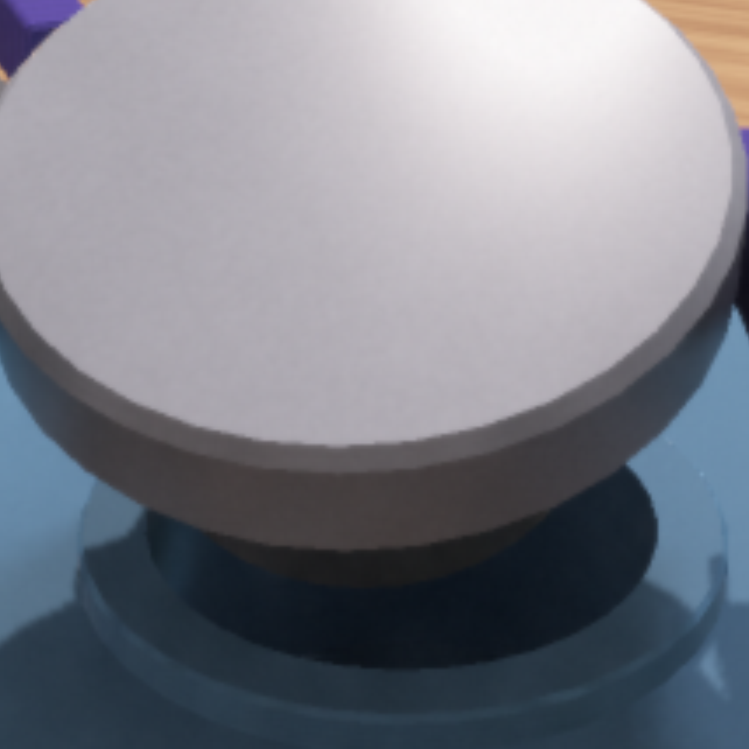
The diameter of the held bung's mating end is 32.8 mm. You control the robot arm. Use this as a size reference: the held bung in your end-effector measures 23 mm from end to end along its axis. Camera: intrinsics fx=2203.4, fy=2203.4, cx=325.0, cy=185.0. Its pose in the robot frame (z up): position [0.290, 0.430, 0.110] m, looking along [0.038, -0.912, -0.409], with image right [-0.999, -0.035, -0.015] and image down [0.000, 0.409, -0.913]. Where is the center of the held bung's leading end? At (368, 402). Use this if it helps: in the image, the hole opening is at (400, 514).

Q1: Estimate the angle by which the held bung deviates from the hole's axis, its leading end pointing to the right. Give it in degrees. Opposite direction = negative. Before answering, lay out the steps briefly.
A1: Leading end at (368, 402)
20 mm back along its center line: (355, 188)
If it were straight, that would be at (366, 122)
The difference has a component of 10.6 px to the left
At about 16.4 px/mm, that's 10.6 / 16.4 = 0.6 mm
Its rear end leans asin(0.6 / 20) = 2° that way, so its leading end points to the right
Answer: 2
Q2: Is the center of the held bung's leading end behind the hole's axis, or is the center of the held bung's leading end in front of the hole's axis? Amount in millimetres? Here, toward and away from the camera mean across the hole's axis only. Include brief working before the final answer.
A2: Leading end at (368, 402), hole at (400, 514)
Gap along the axis ≈ 6.7 mm
Pushed straight in, it lands at (369, 489)
Its miss has a component of 25.8 px away from the viewer
Scale that way ≈ 8.11 px/mm
Offset = 25.8 / 8.11 = 3.2 mm
Answer: 3.2 mm behind
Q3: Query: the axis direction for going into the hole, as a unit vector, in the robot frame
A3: [0.00, 0.00, -1.00]
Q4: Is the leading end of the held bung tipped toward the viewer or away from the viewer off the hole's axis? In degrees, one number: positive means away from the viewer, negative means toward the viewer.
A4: 21
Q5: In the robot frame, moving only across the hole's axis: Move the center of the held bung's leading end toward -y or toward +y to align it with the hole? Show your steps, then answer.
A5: Move to the right ≈ 2.1 mm, along [-1.00, -0.01, 0.00]
Move away from the viewer ≈ -3.2 mm, along [0.01, -1.00, 0.00]
y: 2.1 × -0.01 + -3.2 × -1.0 = 3.2 mm
Answer: +y
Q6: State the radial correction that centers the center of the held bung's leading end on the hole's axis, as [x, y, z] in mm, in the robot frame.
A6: [-2.1, 3.2, 0.0]
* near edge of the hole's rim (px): (403, 669)
